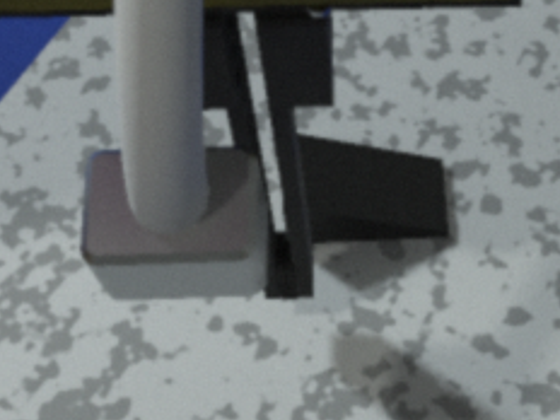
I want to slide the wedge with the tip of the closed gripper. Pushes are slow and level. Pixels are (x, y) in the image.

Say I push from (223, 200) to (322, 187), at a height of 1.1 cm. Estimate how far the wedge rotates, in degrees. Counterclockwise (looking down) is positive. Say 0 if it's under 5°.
0

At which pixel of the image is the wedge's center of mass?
(346, 191)

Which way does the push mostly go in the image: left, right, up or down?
right
